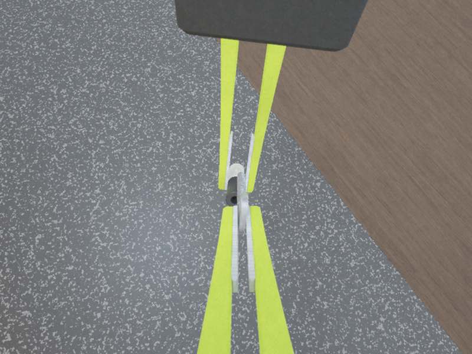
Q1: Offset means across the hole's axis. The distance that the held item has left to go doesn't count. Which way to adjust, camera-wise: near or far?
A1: Far.
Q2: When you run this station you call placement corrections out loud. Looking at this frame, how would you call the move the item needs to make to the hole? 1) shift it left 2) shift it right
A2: 1
